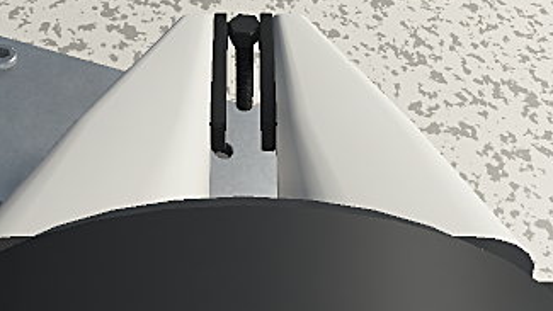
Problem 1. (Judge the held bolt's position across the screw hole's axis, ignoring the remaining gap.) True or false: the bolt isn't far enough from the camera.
False

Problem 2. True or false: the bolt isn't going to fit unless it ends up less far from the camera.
True

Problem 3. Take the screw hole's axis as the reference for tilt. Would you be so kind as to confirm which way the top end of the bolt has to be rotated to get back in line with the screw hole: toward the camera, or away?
Away

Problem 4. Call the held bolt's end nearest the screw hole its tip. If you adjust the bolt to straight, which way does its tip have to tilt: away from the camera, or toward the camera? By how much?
Toward the camera, 3 degrees

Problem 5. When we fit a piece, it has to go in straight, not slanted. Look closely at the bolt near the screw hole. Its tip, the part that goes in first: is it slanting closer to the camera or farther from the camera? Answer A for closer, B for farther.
B

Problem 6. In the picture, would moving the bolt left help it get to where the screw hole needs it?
Yes

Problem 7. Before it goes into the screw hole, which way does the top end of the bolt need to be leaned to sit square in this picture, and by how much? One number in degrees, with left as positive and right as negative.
-11°

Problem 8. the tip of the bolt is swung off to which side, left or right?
right
